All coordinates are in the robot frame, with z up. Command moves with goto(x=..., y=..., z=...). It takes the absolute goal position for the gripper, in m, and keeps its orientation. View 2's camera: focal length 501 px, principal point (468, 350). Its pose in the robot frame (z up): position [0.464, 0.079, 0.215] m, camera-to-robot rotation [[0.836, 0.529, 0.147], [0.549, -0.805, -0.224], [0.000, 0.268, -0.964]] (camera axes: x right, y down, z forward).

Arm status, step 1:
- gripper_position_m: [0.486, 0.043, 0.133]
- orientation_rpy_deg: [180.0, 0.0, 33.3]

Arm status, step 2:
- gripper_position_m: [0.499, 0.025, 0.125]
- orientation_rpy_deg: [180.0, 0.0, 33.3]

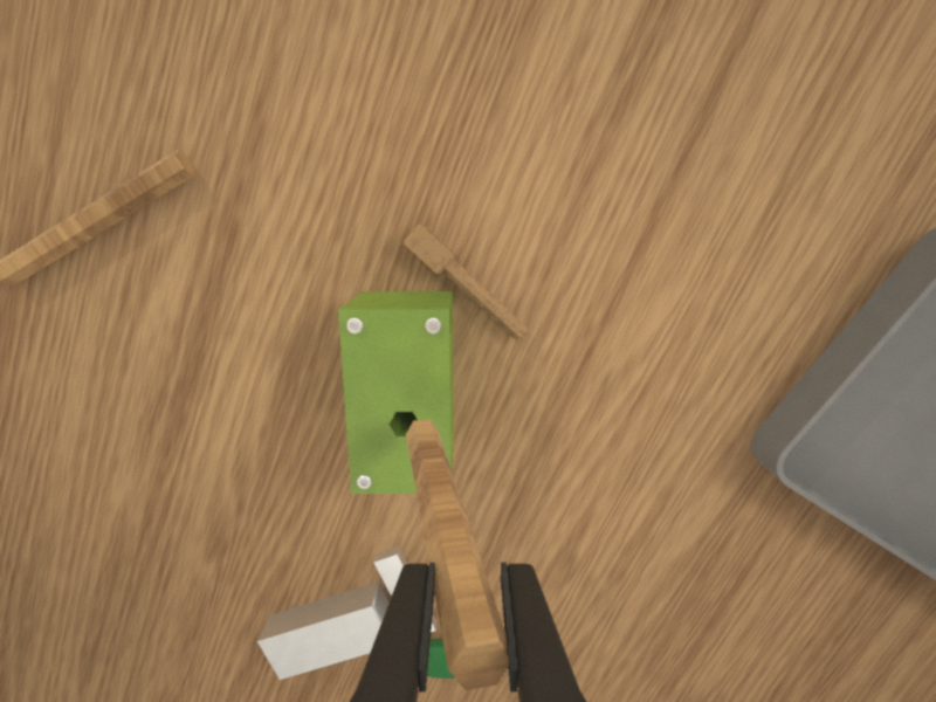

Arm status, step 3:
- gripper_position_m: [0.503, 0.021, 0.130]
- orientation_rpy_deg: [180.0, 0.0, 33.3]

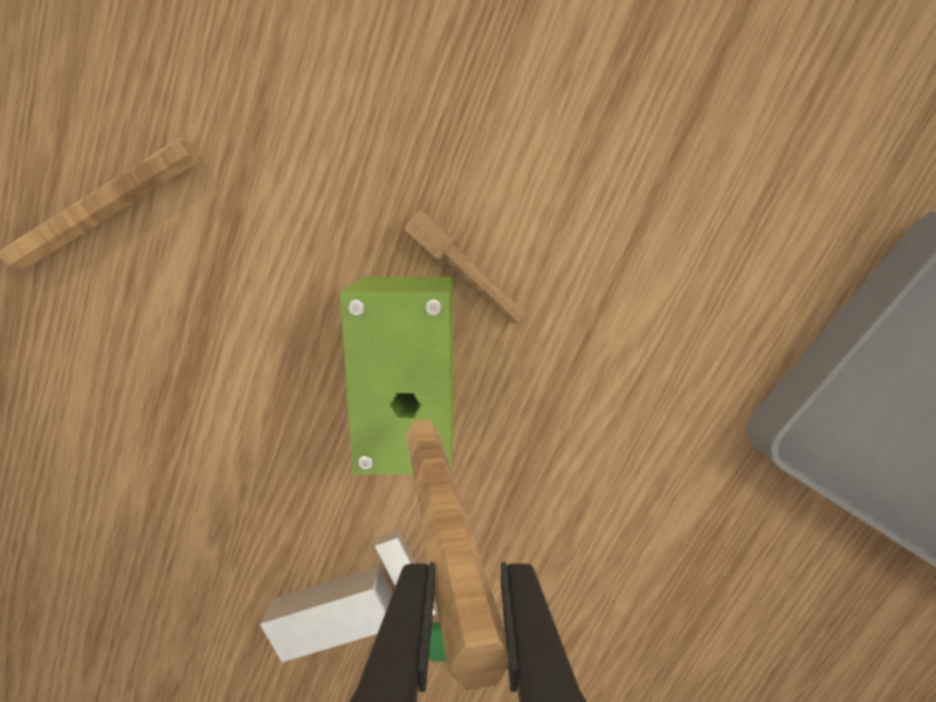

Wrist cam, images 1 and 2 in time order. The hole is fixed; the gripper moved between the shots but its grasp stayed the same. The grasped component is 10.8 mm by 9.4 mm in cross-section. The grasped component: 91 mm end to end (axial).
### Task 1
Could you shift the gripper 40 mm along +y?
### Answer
goto(x=0.503, y=0.061, z=0.130)
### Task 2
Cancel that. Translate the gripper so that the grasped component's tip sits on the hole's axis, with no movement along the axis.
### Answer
goto(x=0.496, y=0.018, z=0.130)
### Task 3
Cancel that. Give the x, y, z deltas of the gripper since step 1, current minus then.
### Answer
[0.017, -0.022, -0.003]
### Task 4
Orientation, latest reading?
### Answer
[180.0, 0.0, 33.3]
